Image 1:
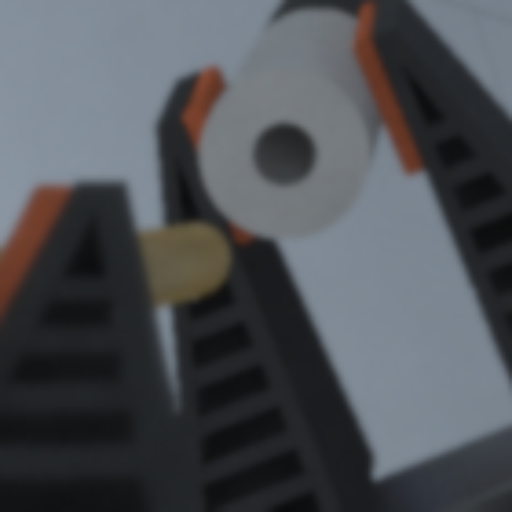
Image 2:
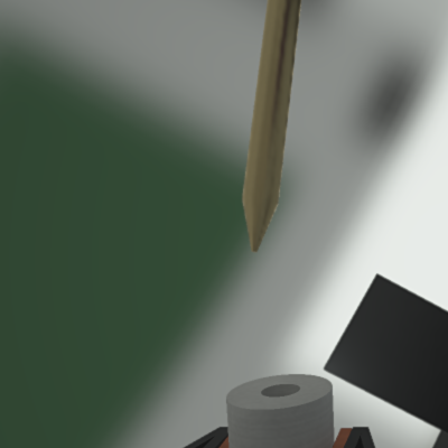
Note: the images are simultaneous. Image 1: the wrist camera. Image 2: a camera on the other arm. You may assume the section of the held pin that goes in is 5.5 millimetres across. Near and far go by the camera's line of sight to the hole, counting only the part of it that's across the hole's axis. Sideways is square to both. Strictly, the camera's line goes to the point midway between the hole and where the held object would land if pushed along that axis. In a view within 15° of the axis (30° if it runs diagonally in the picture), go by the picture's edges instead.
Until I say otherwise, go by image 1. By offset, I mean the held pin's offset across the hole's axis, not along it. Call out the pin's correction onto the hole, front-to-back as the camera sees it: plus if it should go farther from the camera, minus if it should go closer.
-3 mm
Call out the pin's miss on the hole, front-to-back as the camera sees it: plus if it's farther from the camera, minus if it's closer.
+3 mm
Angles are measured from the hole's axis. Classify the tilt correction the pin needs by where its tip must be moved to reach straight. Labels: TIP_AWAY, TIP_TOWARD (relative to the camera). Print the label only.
TIP_TOWARD
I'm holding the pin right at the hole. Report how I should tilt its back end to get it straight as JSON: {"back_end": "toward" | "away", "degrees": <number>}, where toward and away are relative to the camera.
{"back_end": "away", "degrees": 14}
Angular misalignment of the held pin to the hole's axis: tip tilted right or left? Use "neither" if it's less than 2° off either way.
right
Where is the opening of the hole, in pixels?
(284, 154)
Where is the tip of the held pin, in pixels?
(218, 255)
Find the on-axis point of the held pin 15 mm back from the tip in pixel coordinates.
(174, 264)
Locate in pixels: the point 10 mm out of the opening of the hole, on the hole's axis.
(269, 187)
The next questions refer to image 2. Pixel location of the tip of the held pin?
(254, 251)
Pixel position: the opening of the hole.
(280, 390)
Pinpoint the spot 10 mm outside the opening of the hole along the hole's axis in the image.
(278, 329)
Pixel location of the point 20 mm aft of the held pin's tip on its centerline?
(268, 131)
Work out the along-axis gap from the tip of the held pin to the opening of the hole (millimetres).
23
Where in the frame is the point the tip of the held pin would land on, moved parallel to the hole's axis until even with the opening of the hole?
(261, 391)
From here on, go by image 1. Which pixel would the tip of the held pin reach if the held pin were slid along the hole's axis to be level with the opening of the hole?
(258, 172)
